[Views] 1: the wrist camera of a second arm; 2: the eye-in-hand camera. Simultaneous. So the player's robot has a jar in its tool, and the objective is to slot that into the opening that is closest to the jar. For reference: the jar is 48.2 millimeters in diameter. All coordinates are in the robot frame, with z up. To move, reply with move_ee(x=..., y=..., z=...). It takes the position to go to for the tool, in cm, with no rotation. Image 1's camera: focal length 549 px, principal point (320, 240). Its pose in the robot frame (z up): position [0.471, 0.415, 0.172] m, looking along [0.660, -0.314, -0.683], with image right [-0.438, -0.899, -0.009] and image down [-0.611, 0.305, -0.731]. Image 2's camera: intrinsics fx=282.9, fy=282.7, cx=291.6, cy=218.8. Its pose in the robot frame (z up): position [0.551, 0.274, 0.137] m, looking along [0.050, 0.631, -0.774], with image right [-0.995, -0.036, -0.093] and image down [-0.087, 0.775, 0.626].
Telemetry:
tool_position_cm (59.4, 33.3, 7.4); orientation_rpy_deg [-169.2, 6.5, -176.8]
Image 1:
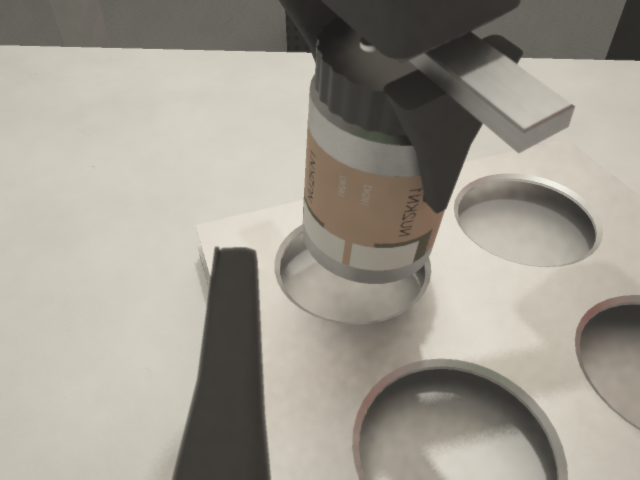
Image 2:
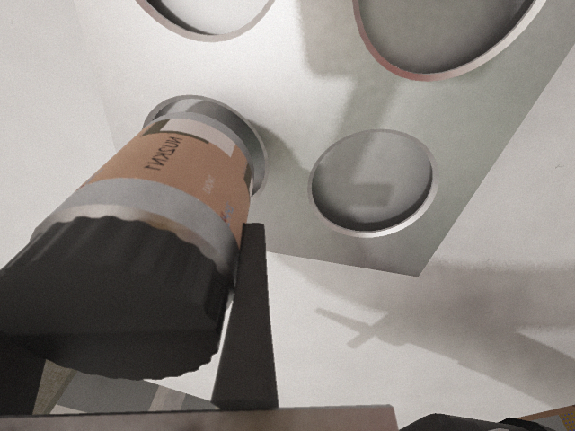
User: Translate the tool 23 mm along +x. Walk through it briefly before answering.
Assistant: Now at (59.4, 33.3, 7.4)
Move by (2.3, 0.0, 0.0)
x: 59.4 + 2.3 = 61.7
y: 33.3 + 0.0 = 33.3
z: 7.4 + 0.0 = 7.4
Final answer: move_ee(x=61.7, y=33.3, z=7.4)
